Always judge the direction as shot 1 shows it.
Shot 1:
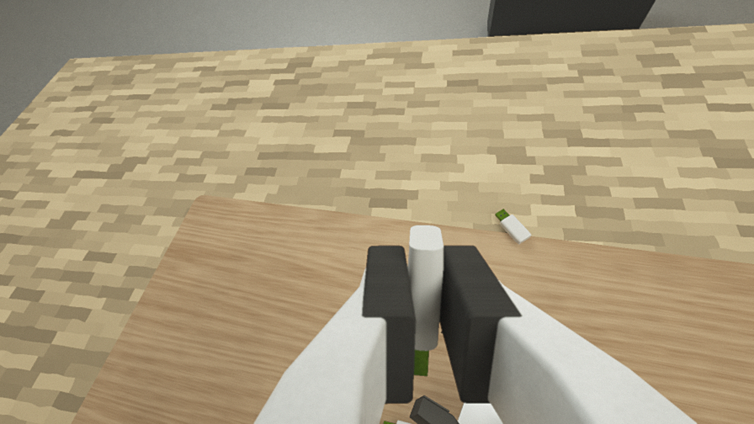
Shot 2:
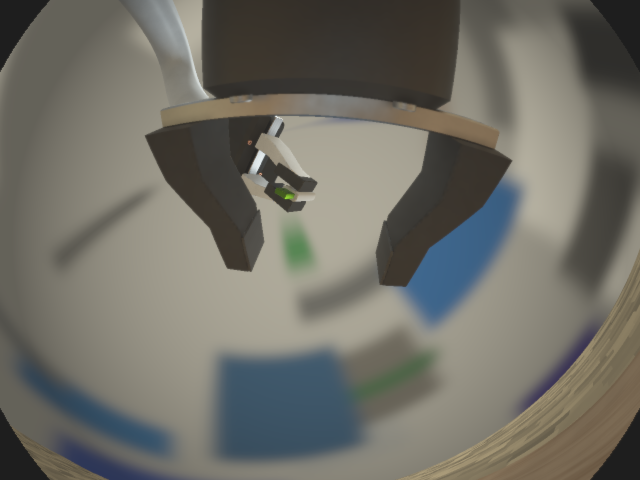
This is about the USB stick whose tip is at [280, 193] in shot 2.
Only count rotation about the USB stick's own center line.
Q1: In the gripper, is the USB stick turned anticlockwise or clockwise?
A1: Clockwise
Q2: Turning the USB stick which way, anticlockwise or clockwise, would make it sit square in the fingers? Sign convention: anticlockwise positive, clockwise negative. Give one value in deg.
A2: 6
